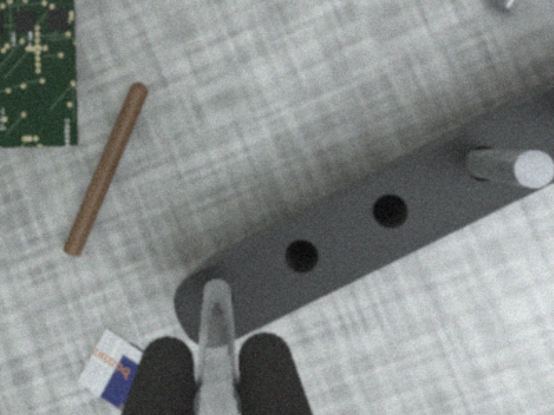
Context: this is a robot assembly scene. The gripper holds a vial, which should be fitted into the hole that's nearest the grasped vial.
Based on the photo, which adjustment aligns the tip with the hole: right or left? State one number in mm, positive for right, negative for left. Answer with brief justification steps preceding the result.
Tip at (217, 291), hole at (217, 299)
Gap along the axis ≈ 5.4 mm
Pushed straight in, it lands at (220, 287)
Its miss has a component of 3.0 px right
Scale that way ≈ 3.15 px/mm
Offset = 3.0 / 3.15 = 1.0 mm
=> -1.0

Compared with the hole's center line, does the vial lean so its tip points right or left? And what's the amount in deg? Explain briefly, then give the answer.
Tip at (217, 291)
50 mm back along its center line: (217, 346)
If it were straight, that would be at (178, 343)
The difference has a component of 37.7 px right
At about 4.37 px/mm, that's 37.7 / 4.37 = 8.6 mm
Its back end leans asin(8.6 / 50) = 10° that way, so its tip points left
=> left, 10°

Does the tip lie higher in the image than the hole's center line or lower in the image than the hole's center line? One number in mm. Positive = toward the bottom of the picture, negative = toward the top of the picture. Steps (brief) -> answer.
Tip at (217, 291), hole at (217, 299)
Gap along the axis ≈ 5.4 mm
Pushed straight in, it lands at (220, 287)
Its miss has a component of 11.6 px toward the top of the picture
Scale that way ≈ 3.19 px/mm
Offset = 11.6 / 3.19 = 3.6 mm
=> -3.6

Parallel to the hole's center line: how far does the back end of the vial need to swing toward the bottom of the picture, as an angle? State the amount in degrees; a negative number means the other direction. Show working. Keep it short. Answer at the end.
Tip at (217, 291)
50 mm back along its center line: (217, 346)
If it were straight, that would be at (178, 343)
The difference has a component of 1.9 px toward the bottom of the picture
At about 4.46 px/mm, that's 1.9 / 4.46 = 0.4 mm
Its back end leans asin(0.4 / 50) = 0° that way
=> 0

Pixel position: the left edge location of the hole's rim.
(200, 298)

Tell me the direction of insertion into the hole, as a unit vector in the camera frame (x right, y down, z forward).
[0.18, 0.01, 0.98]

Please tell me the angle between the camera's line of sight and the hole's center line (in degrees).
17°

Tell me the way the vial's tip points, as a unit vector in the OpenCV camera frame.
[0.01, 0.00, 1.00]
